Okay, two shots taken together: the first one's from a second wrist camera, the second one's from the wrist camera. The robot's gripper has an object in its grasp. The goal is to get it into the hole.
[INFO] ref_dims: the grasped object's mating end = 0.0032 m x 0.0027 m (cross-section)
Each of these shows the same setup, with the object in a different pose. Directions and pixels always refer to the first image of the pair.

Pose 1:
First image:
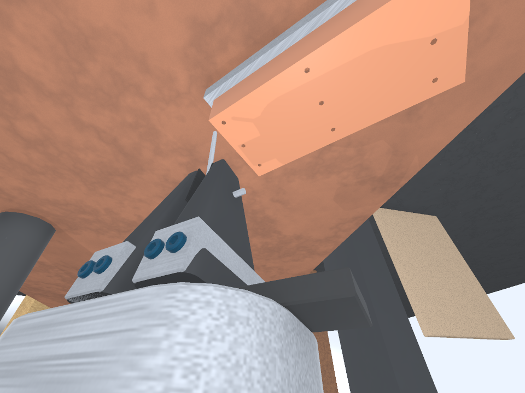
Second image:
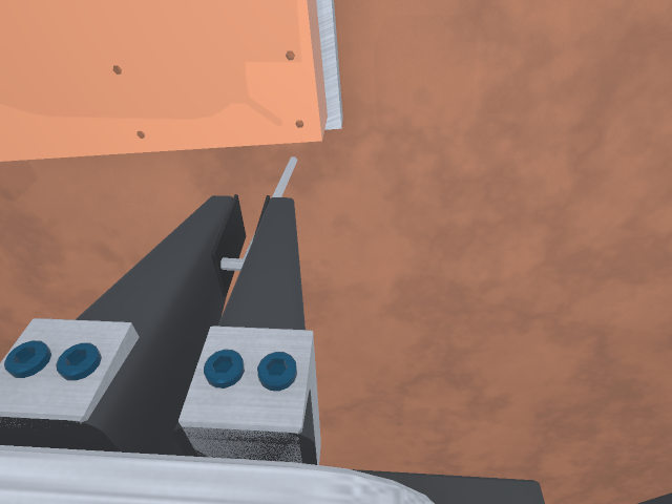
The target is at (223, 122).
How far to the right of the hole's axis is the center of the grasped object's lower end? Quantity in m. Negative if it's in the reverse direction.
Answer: -0.005
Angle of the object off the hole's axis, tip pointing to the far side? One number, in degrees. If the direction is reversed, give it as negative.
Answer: 2
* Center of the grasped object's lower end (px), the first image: (215, 132)
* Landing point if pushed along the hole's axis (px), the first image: (218, 115)

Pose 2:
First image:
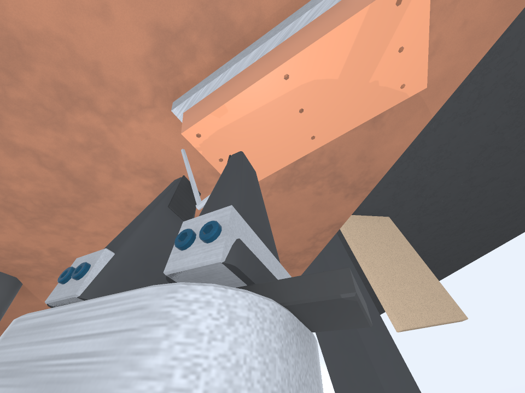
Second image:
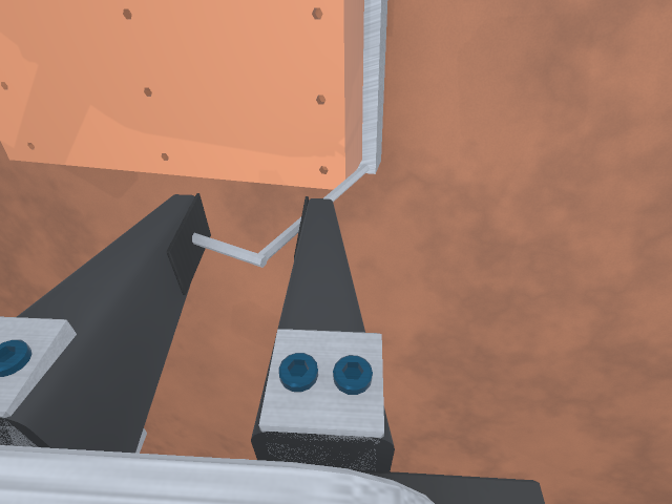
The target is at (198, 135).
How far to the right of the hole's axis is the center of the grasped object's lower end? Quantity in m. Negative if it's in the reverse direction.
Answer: -0.010
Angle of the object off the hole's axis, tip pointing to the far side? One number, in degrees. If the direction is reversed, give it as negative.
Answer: 9
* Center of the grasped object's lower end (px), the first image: (182, 150)
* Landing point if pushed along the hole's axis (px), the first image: (183, 150)

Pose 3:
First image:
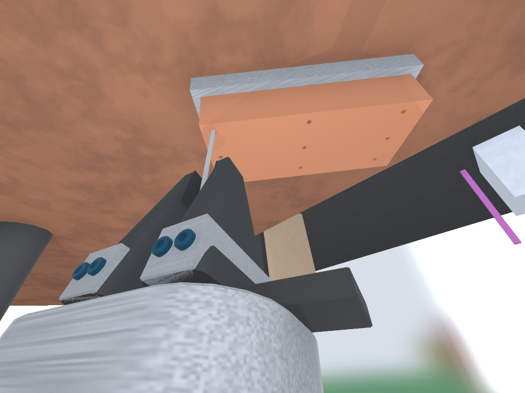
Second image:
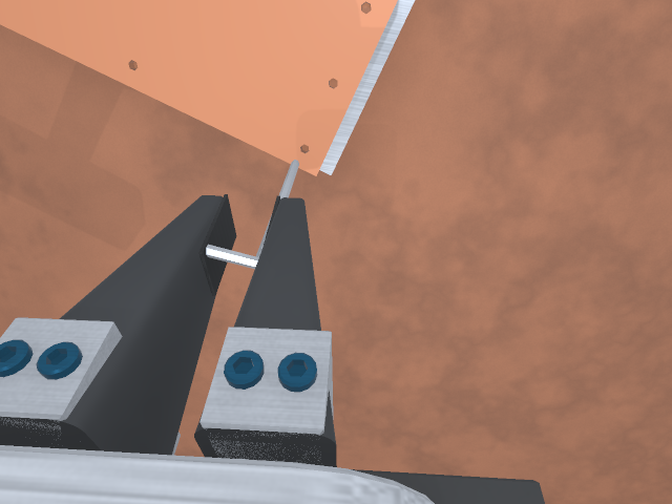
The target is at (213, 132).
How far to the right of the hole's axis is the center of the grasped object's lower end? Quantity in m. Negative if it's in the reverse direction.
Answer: 0.000
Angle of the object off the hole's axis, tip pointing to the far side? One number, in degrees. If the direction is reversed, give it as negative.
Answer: 6
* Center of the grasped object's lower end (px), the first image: (213, 131)
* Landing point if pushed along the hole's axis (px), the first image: (213, 126)

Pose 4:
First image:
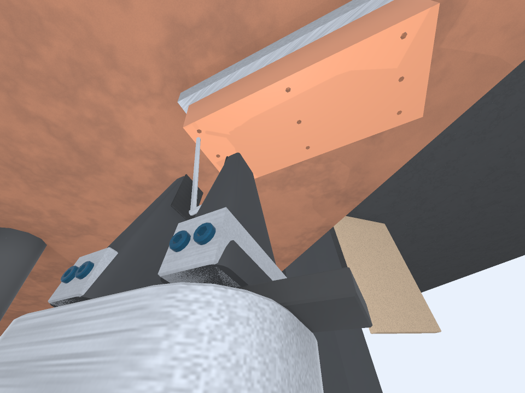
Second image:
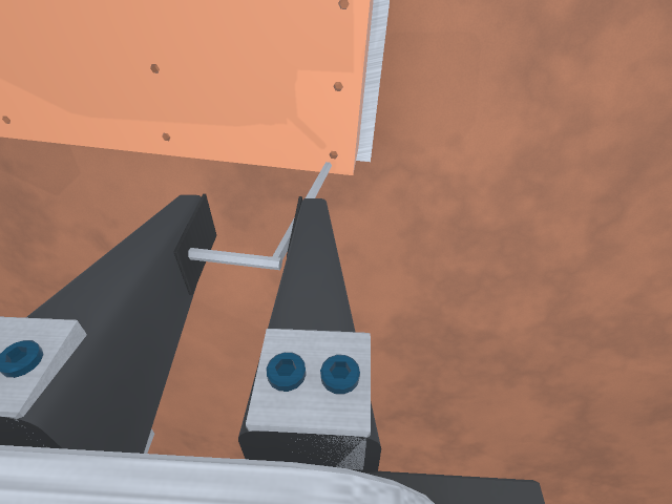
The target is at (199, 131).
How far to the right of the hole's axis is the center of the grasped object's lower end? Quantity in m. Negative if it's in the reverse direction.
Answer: 0.000
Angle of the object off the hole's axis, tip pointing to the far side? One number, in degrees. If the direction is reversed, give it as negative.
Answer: 3
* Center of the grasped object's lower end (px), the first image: (198, 138)
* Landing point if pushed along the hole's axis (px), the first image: (200, 130)
